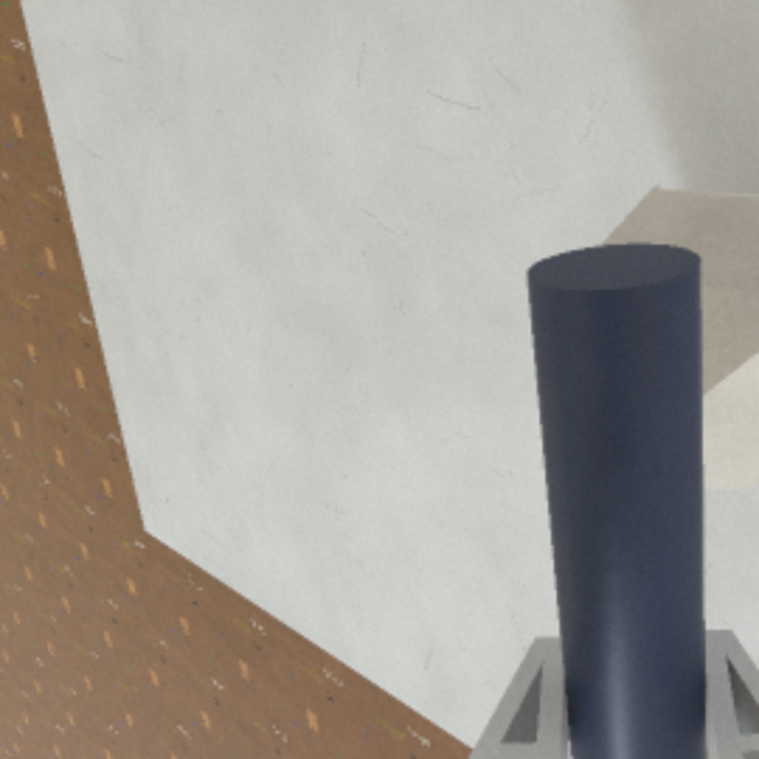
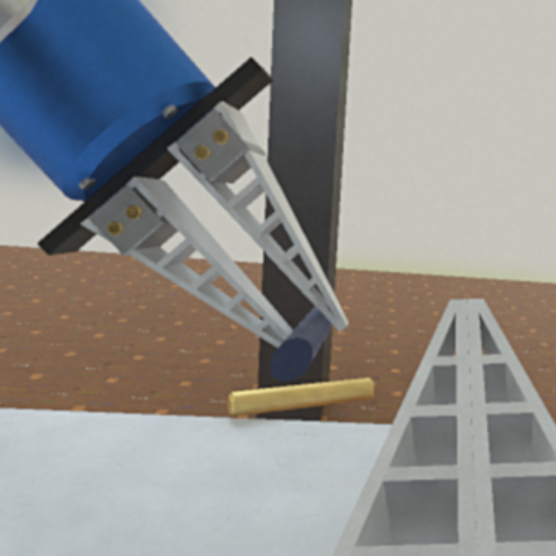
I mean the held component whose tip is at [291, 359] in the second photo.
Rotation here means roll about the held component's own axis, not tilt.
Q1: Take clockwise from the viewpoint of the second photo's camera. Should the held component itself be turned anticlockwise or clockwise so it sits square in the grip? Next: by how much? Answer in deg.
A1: clockwise, 7.8°

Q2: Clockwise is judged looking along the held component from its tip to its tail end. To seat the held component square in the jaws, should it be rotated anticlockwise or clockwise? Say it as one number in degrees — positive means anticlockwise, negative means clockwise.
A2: -7.8

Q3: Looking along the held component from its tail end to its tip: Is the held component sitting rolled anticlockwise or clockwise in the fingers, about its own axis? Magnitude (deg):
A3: clockwise, 7.8°
